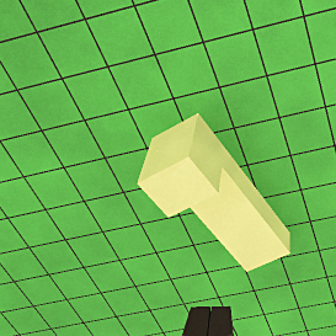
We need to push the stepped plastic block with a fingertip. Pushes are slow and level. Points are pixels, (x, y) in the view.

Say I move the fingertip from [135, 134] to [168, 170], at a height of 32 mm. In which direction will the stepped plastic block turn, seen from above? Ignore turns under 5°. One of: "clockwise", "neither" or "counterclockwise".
neither
